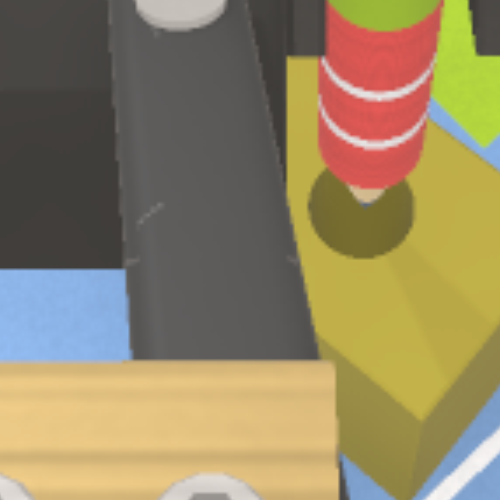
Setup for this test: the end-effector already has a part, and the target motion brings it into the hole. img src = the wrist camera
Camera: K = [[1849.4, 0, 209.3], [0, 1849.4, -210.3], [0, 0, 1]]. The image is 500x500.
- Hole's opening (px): [361, 206]
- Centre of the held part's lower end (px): [365, 203]
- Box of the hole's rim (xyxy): [308, 155, 415, 258]
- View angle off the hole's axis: 19.7°
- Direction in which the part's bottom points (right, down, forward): [0.04, 0.54, 0.84]

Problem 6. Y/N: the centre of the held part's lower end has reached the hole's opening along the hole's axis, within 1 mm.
Yes
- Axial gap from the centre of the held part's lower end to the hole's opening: 0.4 mm
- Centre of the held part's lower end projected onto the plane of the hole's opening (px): [365, 204]
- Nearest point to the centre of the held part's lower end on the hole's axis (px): [361, 205]

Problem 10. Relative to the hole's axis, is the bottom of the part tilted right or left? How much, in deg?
Left, 0.2°

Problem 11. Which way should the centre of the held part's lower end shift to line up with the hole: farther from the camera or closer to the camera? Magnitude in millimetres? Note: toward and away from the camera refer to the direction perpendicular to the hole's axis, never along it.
Closer, 0.2 mm
